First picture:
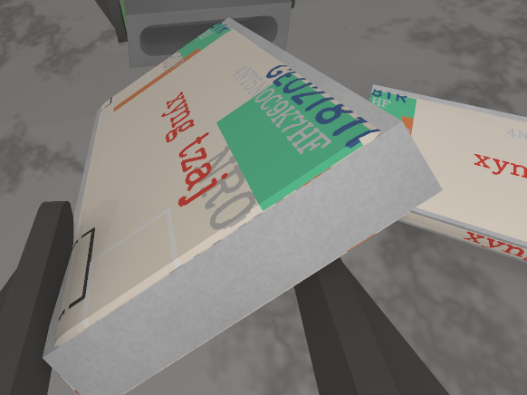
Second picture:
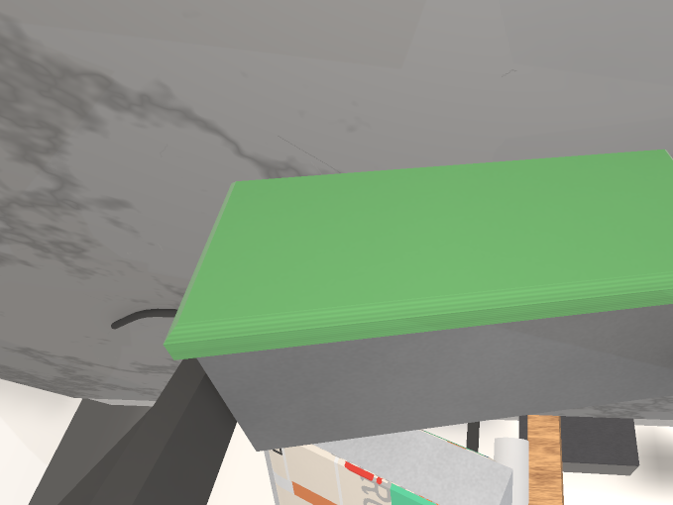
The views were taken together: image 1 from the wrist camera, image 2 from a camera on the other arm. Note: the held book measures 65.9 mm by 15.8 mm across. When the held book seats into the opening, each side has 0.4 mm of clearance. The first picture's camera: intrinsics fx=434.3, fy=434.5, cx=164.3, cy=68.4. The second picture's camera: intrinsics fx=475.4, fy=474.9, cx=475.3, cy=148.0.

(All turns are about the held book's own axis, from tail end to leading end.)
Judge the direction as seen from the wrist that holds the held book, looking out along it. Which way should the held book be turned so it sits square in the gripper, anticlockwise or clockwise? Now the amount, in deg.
33 degrees clockwise

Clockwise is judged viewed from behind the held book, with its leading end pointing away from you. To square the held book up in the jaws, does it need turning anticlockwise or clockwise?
clockwise

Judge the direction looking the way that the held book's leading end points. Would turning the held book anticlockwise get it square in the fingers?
no
